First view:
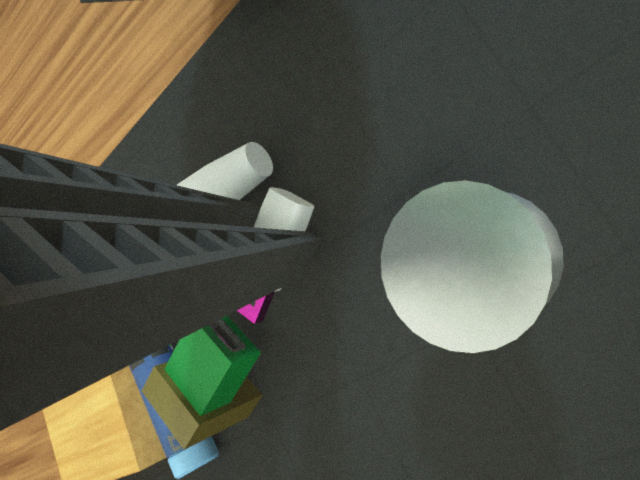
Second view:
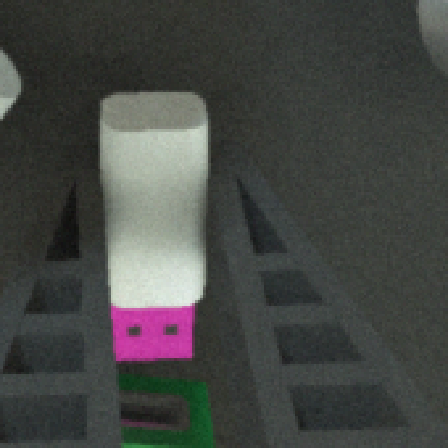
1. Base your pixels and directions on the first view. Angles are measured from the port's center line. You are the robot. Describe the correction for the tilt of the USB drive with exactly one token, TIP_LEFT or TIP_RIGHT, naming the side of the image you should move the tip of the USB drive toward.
TIP_LEFT
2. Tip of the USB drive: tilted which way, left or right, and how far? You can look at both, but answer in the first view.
7° to the right
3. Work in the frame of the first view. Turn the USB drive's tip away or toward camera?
away
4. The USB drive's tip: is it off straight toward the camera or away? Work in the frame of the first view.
Toward, by 8°.
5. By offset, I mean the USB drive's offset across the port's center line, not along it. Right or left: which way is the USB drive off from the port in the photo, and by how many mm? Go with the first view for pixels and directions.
Right, 1.9 mm
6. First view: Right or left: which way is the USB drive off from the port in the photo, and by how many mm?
Right, 1.9 mm
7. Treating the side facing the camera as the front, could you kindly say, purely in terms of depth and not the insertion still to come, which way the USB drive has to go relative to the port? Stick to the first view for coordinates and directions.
Toward the front
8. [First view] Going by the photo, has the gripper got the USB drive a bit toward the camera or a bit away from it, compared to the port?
A bit away from the camera, 3.2 mm.
